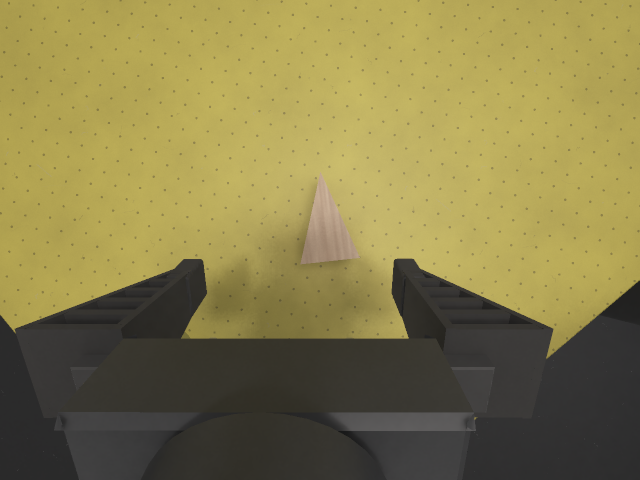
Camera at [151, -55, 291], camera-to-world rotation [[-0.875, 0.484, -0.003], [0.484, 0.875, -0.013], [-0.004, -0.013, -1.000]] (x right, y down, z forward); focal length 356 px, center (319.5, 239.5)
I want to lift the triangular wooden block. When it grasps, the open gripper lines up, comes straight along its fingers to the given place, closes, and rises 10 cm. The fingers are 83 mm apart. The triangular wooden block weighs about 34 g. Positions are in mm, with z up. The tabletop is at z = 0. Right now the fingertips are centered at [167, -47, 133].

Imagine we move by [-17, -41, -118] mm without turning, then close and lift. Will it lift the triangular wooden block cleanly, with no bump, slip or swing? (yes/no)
yes

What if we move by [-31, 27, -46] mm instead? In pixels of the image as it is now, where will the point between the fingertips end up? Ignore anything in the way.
[374, 284]

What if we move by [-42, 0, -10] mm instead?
[378, 231]

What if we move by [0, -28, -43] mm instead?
[279, 226]

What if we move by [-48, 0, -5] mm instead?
[390, 225]
